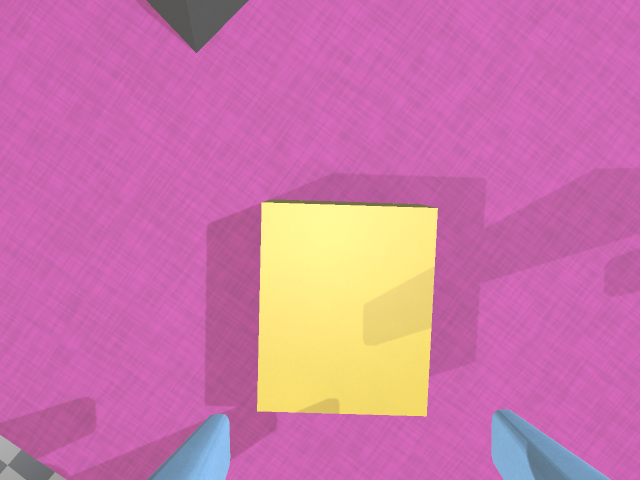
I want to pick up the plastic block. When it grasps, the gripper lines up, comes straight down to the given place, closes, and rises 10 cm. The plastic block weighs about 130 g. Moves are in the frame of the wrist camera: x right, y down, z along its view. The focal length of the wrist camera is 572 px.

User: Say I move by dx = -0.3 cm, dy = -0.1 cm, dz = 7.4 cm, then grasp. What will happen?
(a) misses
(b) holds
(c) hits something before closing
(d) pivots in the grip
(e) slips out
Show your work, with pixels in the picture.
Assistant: Open fingertips: (253, 368) and (426, 366)
Their height above the table: 1.6 cm
Way in: clear.
The fingers overlap it by 1.8 cm from their tips.
Width at the pads: 5.9 cm
Once gripped, the pads press on it head-on.
Weight: about 130 g
Center of mass: (343, 301), 2.6 cm horizontally from the middle of where it's gripped
The pads can hold that.
Answer: b
